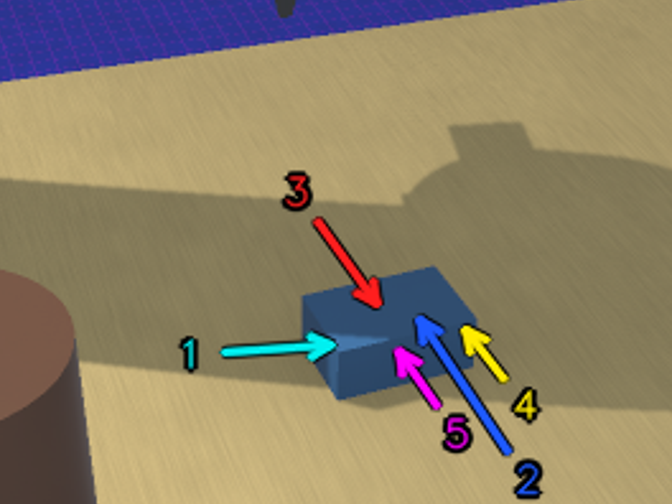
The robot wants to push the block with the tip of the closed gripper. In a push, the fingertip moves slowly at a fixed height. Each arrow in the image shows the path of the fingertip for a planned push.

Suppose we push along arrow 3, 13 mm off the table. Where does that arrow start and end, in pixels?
From (318, 221) to (376, 303)

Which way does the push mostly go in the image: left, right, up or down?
down

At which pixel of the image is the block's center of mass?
(387, 331)

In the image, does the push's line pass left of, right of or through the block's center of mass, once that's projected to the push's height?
Through it

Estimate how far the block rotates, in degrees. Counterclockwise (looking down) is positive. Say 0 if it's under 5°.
0
